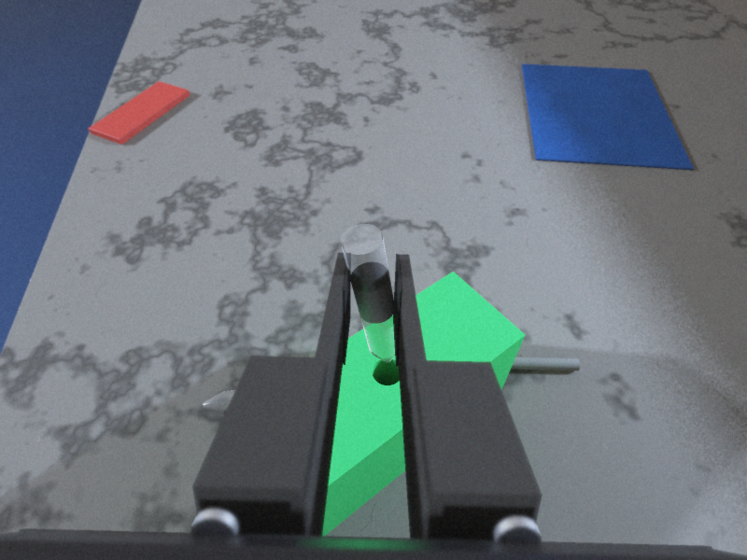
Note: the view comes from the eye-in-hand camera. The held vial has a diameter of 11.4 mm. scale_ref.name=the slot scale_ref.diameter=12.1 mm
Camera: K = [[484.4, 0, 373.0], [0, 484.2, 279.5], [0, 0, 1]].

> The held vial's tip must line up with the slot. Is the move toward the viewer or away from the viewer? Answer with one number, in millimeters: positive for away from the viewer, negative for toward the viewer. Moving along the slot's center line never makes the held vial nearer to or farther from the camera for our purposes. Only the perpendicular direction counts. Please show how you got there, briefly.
Leading end at (387,359), slot at (387,371)
Gap along the axis ≈ 16.0 mm
Pushed straight in, it lands at (387,379)
Its miss has a component of 8.0 px toward the viewer
Scale that way ≈ 2.28 px/mm
Offset = 8.0 / 2.28 = 3.5 mm
Final answer: 3.5

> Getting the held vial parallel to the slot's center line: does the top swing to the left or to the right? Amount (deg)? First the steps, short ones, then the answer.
Leading end at (387,359)
50 mm back along its center line: (368,271)
If it were straight, that would be at (390,271)
The difference has a component of 21.6 px to the left
At about 3.48 px/mm, that's 21.6 / 3.48 = 6.2 mm
Its top leans asin(6.2 / 50) = 7° that way, so its leading end points to the right
Final answer: 7° right
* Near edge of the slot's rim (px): (386,385)
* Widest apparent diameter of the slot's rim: 30 px
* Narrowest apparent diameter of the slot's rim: 27 px
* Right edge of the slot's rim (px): (402,372)
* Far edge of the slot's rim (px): (387,358)
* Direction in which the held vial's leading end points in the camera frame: [0.13, 0.63, 0.76]
